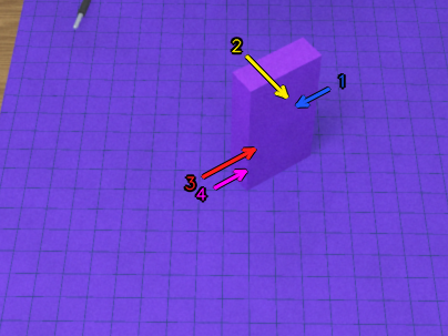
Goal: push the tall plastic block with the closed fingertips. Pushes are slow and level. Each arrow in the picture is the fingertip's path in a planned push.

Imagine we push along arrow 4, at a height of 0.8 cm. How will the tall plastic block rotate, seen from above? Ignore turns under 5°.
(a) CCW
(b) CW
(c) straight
c
